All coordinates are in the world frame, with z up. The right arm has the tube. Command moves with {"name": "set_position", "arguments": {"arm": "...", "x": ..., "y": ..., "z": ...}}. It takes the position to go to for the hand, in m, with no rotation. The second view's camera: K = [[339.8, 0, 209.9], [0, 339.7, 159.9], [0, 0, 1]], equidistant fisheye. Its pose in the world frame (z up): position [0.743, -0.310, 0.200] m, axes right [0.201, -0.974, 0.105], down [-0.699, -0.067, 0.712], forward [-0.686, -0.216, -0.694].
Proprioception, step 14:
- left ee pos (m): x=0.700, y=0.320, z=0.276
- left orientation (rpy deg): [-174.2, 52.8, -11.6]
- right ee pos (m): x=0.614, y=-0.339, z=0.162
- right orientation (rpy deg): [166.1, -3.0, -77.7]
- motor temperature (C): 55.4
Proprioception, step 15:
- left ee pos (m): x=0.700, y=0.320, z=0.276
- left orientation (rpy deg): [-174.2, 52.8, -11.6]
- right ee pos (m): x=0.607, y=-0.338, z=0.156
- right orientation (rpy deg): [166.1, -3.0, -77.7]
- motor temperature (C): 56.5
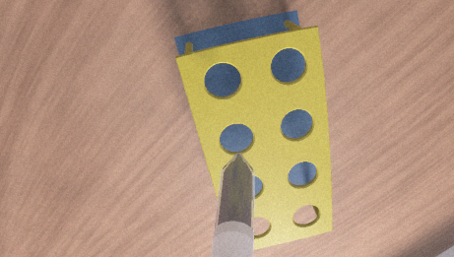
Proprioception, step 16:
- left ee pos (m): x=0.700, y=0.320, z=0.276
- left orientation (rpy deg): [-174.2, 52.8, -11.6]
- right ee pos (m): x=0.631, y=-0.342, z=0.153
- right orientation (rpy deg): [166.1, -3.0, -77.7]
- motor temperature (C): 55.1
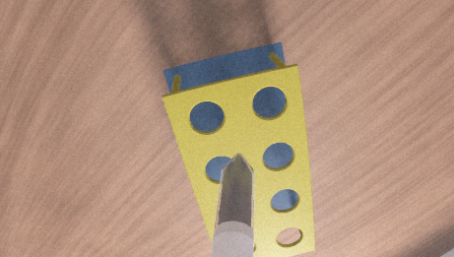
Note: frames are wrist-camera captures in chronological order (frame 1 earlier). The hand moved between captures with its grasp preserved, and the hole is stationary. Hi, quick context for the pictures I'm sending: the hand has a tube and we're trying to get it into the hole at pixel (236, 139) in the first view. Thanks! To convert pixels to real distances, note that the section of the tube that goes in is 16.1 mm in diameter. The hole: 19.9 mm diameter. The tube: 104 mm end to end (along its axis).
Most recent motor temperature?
55.1 C

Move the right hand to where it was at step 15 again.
{"name": "set_position", "arguments": {"arm": "right", "x": 0.607, "y": -0.338, "z": 0.156}}
